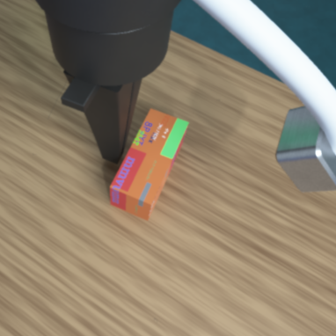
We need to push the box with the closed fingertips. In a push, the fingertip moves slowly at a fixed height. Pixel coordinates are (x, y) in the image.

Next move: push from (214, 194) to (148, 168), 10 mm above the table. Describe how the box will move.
It slides along with almost no turn.

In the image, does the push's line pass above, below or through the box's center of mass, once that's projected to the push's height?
Through it
